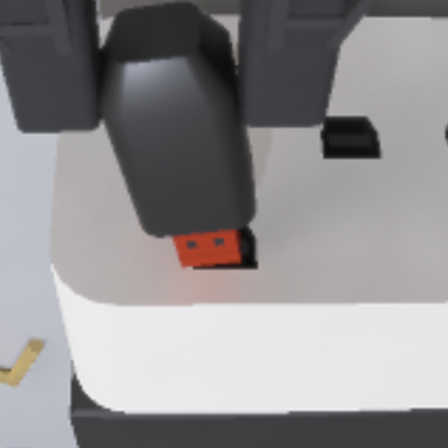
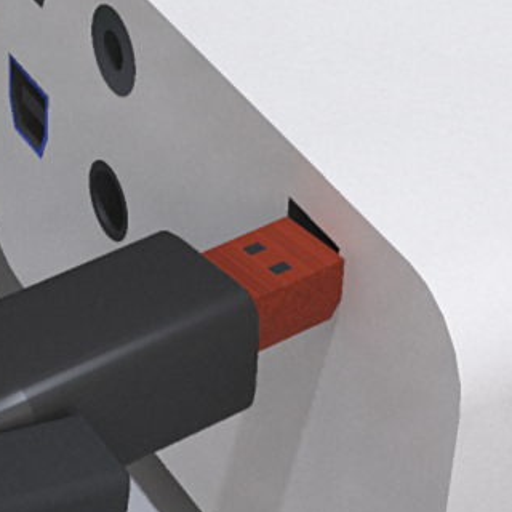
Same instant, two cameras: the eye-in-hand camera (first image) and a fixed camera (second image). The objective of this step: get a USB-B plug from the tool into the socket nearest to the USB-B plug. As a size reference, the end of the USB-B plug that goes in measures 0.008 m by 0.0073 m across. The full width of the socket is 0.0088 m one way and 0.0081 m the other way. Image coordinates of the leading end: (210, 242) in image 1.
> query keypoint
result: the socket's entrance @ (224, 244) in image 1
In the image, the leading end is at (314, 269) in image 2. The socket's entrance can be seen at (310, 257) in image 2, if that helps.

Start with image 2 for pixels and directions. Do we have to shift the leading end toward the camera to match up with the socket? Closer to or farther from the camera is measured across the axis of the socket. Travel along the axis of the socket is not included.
No

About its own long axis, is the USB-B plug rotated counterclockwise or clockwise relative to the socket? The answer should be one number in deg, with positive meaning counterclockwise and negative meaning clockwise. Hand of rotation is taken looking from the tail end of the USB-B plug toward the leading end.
+1.2

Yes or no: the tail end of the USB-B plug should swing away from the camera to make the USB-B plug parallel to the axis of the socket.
Yes

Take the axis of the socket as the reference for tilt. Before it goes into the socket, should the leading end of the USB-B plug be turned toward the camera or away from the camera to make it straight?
toward

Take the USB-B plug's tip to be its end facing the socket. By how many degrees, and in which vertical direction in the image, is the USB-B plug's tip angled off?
6.2° up
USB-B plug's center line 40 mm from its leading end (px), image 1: (157, 40)
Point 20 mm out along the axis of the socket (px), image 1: (229, 156)
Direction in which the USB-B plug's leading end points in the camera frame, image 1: [0.19, 0.54, 0.82]
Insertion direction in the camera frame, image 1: [0.03, 0.54, 0.84]
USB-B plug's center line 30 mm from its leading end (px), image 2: (38, 393)
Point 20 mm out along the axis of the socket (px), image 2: (112, 316)
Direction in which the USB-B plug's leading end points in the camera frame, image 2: [0.81, -0.35, 0.47]
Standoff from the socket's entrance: 0.7 mm
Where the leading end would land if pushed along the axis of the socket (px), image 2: (322, 267)
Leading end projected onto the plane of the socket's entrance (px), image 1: (210, 245)
